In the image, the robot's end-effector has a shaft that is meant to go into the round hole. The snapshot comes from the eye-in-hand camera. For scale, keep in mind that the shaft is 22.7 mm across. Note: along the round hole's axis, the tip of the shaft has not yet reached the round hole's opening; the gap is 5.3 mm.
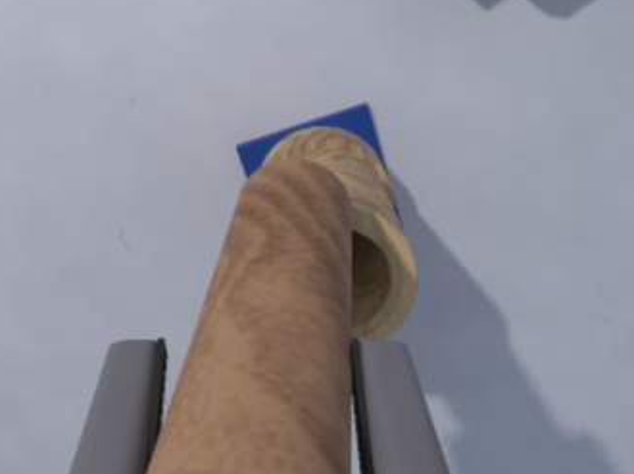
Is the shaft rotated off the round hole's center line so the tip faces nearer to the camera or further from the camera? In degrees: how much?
7° nearer
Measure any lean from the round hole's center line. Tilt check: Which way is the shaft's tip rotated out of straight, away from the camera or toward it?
The tip is rotated 7° toward the camera.
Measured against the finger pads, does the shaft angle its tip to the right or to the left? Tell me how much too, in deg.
7° right
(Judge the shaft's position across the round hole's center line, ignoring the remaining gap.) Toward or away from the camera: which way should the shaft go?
Away from the camera
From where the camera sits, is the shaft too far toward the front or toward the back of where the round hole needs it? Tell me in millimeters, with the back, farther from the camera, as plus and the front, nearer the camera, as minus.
-21 mm
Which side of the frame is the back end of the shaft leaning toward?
Left
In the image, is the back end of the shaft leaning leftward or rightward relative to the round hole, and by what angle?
Leftward, 5°
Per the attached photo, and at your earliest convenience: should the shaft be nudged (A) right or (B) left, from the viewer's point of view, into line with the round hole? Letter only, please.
A
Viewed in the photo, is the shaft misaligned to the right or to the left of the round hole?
Left
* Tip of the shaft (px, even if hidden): [294, 207]
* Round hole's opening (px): [334, 285]
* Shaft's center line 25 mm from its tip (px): [284, 272]
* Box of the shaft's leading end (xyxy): [249, 164, 341, 247]
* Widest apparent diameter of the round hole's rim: 117 px
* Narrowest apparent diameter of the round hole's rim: 105 px
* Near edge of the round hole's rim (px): [329, 231]
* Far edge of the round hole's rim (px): [338, 336]
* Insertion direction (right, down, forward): [0.06, -0.36, 0.93]
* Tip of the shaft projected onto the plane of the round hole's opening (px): [294, 198]
